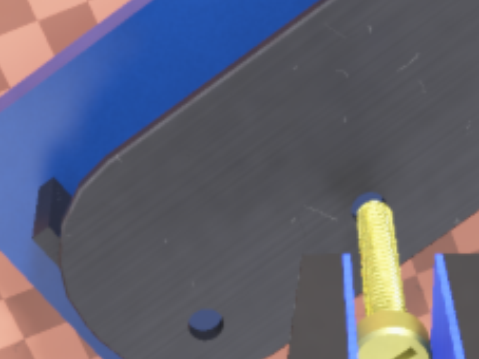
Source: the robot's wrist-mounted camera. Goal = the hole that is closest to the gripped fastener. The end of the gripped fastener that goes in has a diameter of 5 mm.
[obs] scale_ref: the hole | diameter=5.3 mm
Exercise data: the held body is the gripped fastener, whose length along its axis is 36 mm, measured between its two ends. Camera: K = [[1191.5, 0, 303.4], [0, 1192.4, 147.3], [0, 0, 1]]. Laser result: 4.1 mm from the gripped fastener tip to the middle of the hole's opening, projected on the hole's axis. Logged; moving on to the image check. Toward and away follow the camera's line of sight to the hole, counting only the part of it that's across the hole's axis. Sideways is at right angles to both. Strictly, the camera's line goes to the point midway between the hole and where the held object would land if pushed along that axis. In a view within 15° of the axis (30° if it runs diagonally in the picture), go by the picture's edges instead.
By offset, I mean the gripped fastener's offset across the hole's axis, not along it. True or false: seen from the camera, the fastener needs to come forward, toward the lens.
False
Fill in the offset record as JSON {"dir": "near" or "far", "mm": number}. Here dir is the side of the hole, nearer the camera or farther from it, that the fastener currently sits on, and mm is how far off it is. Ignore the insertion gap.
{"dir": "near", "mm": 1}
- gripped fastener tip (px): [374, 215]
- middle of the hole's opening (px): [369, 209]
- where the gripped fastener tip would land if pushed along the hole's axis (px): [368, 204]
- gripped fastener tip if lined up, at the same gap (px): [375, 220]
